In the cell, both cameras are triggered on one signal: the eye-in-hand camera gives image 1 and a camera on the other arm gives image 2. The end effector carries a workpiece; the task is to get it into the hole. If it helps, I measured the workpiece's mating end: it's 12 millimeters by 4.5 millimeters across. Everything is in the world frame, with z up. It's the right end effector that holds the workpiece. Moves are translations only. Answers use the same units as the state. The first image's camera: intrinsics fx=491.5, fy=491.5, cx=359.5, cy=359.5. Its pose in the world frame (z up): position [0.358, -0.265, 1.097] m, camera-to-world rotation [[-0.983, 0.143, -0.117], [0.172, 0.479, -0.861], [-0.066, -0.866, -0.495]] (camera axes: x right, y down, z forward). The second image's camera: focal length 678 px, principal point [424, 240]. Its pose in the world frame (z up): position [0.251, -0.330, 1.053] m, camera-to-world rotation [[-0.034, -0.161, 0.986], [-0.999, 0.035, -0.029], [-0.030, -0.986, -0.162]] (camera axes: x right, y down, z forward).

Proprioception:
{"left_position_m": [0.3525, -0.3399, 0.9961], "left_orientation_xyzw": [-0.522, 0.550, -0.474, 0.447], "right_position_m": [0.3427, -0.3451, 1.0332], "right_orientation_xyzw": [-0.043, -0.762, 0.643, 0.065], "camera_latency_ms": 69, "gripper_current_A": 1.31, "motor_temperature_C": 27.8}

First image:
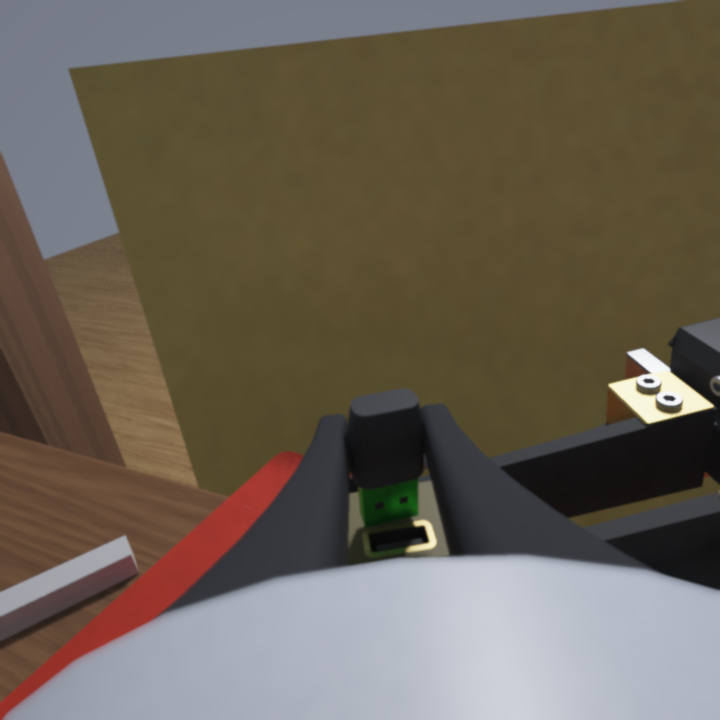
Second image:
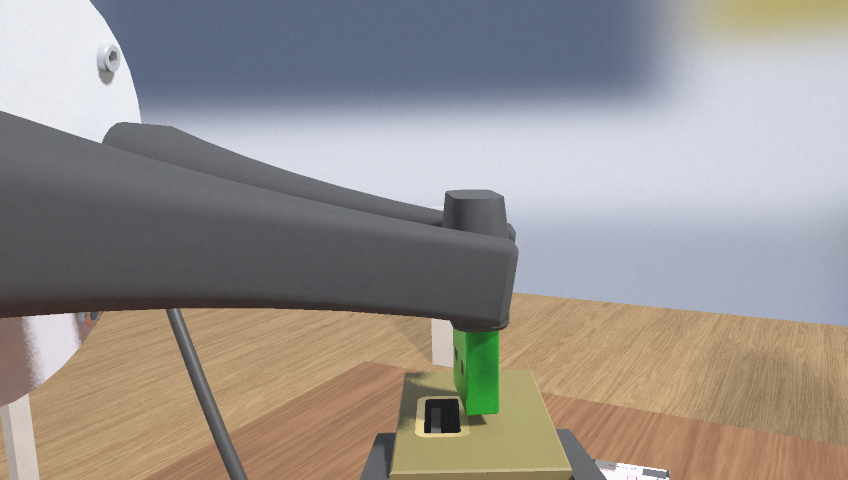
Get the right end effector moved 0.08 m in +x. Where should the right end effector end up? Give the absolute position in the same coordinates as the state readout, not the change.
[0.4227, -0.3451, 1.0332]
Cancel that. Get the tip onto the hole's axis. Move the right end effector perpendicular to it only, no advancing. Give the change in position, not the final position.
[-0.0008, 0.0049, 0.0000]
